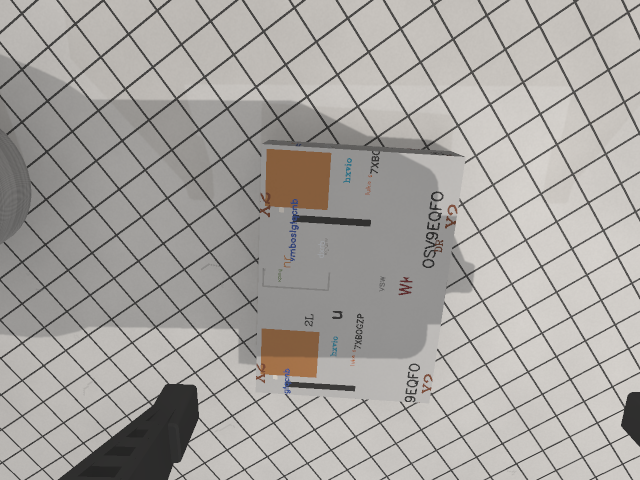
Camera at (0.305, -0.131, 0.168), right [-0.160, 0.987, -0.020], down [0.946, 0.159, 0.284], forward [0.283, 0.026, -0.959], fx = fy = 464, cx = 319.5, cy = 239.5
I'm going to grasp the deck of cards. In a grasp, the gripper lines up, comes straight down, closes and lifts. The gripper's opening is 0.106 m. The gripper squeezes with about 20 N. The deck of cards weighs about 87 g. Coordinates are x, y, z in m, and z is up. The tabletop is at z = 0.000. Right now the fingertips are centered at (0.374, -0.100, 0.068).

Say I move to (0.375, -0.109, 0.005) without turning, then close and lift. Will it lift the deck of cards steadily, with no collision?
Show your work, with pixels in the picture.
Open fingertips: (218, 299) and (496, 303)
Their height above the table: 0.005 m
Way in: clear.
The fingers overlap it by 0.014 m from their tips.
Width at the pads: 0.064 m
Once gripped, the pads press on it head-on.
Weight: about 87 g
Center of mass: (350, 274), 0.013 m horizontally from the middle of where it's gripped
The pads can hold that.
Answer: Yes

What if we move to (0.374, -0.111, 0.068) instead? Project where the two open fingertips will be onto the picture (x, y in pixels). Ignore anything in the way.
(153, 394) and (577, 402)

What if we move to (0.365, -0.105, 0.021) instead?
(222, 293) and (532, 297)

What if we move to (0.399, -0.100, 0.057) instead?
(201, 450) and (568, 457)

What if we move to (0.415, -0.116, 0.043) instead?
(158, 453) and (482, 460)
